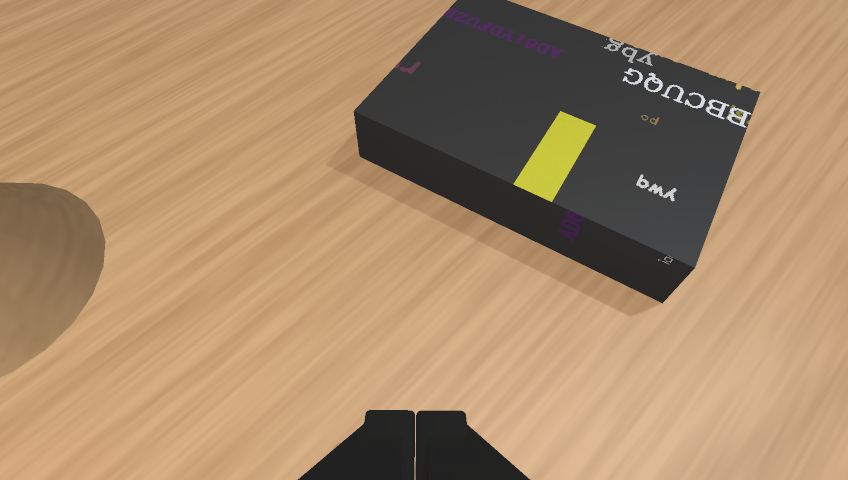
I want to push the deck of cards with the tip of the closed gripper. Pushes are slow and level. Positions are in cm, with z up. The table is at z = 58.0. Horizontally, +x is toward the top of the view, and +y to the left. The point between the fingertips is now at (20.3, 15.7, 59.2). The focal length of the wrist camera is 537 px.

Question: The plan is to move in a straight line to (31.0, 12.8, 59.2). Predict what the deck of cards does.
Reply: It slides, and turns clockwise by about 25° (seen from above).
